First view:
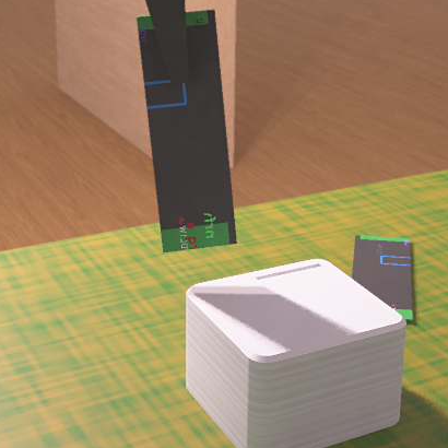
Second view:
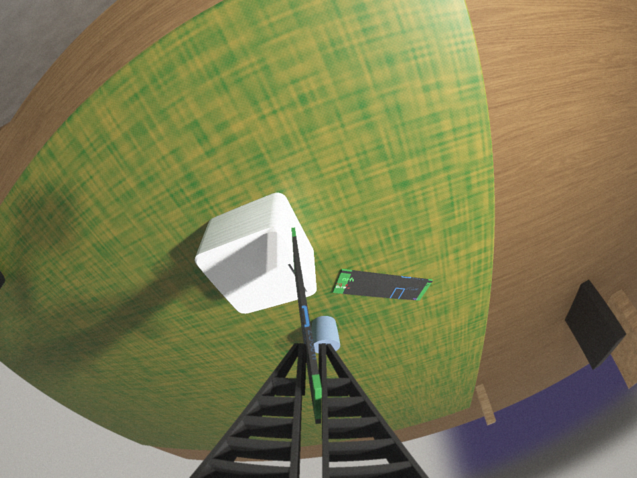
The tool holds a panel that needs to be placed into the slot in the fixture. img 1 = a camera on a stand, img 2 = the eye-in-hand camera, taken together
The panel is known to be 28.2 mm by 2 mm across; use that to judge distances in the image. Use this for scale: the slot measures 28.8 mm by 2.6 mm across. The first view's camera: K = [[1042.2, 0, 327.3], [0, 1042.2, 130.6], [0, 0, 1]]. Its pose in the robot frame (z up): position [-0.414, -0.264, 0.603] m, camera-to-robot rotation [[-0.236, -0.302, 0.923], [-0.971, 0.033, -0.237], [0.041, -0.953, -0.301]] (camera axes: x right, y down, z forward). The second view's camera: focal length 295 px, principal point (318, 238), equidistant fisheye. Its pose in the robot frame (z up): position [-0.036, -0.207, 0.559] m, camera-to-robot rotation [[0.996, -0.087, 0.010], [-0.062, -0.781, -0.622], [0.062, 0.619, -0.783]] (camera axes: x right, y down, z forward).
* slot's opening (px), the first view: (289, 271)
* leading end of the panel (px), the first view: (200, 247)
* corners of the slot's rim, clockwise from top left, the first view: (254, 277), (319, 263), (322, 266), (258, 279)
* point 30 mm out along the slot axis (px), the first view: (291, 200)
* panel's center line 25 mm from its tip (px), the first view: (193, 185)
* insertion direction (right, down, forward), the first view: [-0.04, 0.95, 0.30]
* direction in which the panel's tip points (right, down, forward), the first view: [0.07, 0.97, 0.24]
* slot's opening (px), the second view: (297, 279)
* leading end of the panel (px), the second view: (294, 249)
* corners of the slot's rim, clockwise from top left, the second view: (286, 264), (290, 263), (307, 292), (304, 293)
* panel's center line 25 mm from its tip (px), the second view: (298, 279)
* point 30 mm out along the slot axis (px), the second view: (298, 316)
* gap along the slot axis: 11.6 mm
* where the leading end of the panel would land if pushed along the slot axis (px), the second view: (294, 236)
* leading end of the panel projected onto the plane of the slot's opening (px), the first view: (200, 275)
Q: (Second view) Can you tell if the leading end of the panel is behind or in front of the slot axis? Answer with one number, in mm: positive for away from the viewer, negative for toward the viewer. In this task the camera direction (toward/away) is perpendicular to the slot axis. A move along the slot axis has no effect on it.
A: -34.8
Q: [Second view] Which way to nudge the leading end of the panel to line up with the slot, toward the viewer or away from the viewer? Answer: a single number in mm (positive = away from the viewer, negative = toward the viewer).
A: 34.8
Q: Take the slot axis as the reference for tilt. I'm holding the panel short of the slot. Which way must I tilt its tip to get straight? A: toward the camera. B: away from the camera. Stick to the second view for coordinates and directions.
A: A
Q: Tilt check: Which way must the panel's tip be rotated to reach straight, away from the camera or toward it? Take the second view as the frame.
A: The tip must be rotated 6° toward the camera.
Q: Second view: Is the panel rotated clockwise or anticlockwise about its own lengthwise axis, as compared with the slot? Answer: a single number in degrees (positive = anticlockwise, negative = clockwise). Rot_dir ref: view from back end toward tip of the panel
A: -21
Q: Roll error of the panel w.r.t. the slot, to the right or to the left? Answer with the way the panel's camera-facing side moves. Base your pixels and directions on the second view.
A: right
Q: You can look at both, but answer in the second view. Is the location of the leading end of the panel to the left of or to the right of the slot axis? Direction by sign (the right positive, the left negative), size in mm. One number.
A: -1.6
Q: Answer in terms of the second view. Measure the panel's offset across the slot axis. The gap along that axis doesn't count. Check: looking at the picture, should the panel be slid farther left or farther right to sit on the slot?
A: Farther right
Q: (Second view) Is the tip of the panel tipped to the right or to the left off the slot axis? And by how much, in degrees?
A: left, 4°
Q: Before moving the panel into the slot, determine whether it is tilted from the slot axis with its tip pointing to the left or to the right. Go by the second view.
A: left
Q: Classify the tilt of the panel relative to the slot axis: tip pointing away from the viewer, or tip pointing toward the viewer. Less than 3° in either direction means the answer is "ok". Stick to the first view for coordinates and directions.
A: toward
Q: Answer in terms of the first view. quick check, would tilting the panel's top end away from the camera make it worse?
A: yes
